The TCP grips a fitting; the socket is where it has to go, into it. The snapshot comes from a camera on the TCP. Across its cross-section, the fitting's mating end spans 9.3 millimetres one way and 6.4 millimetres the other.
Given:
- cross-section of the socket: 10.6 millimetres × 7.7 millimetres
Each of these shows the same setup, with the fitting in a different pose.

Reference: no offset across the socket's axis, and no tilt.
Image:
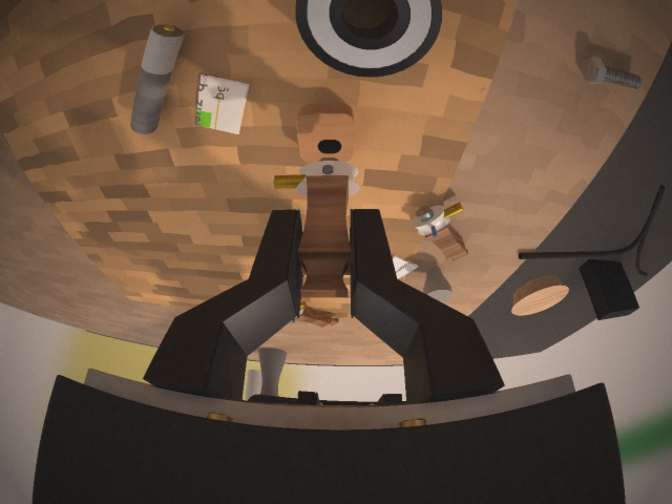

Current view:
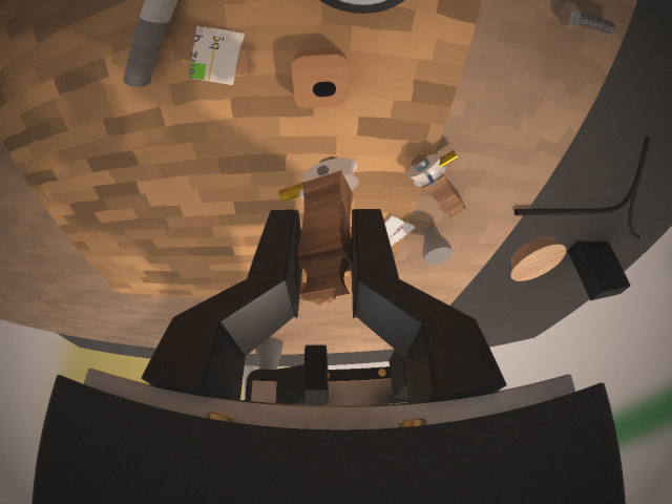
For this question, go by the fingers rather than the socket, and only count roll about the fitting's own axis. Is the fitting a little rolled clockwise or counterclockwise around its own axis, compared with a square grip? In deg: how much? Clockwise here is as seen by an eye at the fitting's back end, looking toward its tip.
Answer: counterclockwise, 21.3 degrees
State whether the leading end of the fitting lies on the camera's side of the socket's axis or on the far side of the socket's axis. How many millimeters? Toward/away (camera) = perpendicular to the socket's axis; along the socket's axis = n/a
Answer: far side, 20.7 mm
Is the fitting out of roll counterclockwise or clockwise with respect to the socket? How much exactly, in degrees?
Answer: counterclockwise, 21.3 degrees

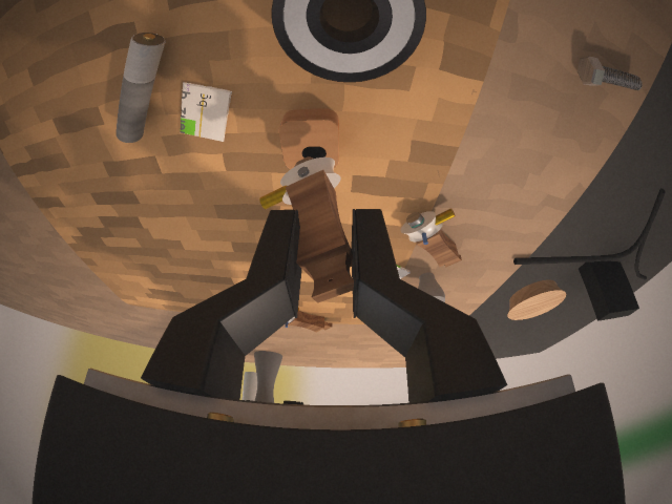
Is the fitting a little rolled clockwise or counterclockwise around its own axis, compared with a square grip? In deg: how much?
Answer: counterclockwise, 19.6 degrees
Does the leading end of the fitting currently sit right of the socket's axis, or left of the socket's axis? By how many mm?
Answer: left, 3.1 mm
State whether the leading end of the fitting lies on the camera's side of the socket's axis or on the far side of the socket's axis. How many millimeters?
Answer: 0.0 mm
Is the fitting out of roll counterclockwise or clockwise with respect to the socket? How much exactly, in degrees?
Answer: counterclockwise, 19.7 degrees
